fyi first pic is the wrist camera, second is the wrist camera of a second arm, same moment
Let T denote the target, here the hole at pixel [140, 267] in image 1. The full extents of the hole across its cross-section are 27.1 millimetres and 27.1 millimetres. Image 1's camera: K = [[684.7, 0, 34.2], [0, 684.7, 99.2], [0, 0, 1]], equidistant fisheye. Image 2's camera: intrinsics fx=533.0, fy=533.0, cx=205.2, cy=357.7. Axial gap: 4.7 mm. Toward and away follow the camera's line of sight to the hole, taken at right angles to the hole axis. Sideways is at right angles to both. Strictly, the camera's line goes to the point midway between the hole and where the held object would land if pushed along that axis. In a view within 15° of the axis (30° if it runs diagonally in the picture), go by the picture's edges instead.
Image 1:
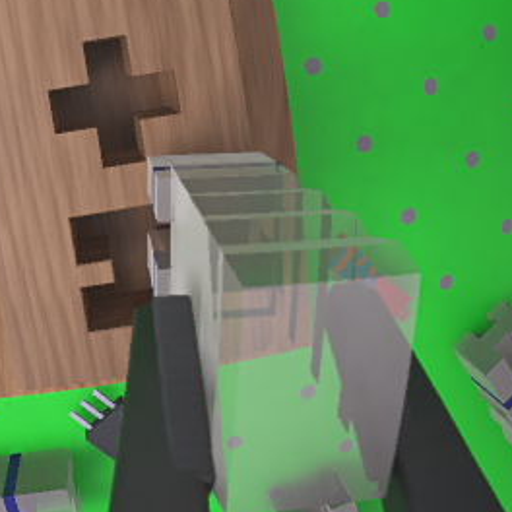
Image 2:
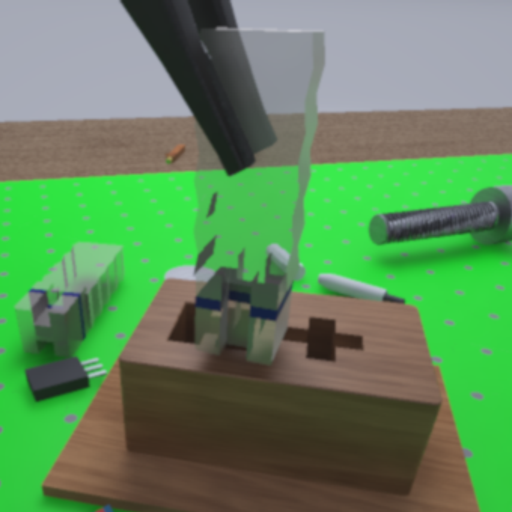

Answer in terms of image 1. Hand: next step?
Tilt the held part's rear end 2.0° right, pivoting on its tip. Turn it 7.7° counterclockwise, as seen from its rear end. Move the held part 17.8 mm left and 6.4 mm away from the camera. Then push it straight in.
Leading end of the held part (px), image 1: [204, 209]
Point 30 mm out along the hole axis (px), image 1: [154, 316]
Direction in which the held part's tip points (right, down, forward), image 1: [0.10, -0.07, 0.99]
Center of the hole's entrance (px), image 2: [214, 324]
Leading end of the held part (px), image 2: [242, 340]
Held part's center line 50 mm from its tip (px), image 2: [254, 178]
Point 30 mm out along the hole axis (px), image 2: [218, 242]
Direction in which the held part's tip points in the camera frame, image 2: [-0.02, 0.84, 0.54]
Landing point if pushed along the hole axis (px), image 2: [242, 352]
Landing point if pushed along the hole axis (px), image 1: [200, 204]
